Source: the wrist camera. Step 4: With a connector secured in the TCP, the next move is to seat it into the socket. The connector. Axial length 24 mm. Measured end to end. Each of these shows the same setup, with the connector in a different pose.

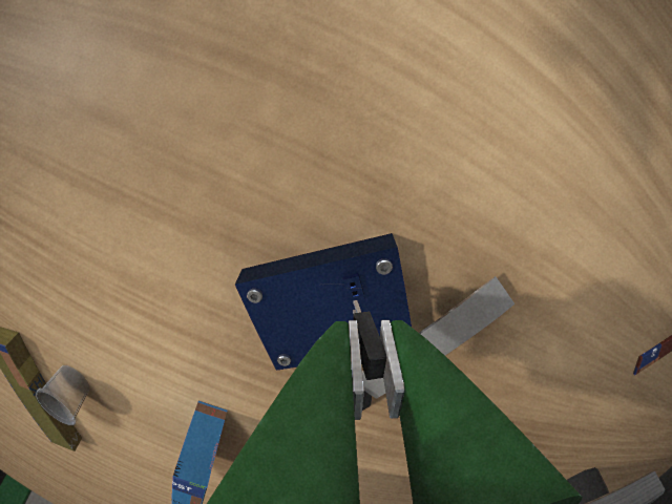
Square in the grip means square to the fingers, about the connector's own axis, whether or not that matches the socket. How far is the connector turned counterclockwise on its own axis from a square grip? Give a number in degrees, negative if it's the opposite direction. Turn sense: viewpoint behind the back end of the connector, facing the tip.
0
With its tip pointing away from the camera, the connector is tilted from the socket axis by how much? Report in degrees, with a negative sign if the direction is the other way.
-5
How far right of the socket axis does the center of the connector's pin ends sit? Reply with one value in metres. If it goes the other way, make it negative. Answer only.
0.000

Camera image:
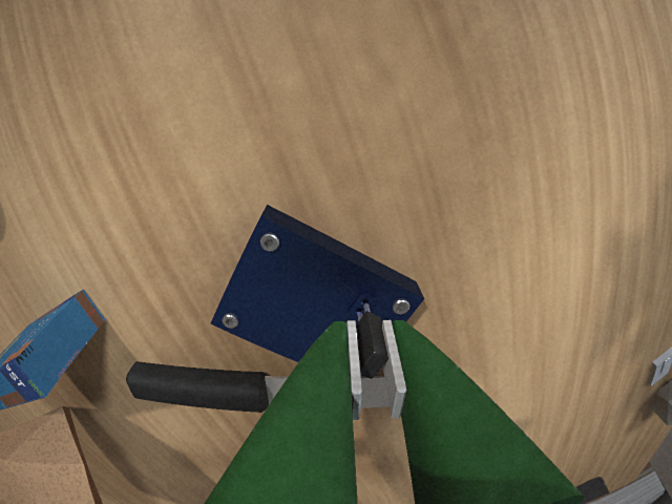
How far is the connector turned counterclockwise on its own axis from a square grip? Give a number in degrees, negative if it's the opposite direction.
-29
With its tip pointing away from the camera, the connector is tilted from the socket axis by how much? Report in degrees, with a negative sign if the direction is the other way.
0
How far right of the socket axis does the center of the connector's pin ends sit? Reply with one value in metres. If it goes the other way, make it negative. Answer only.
0.000
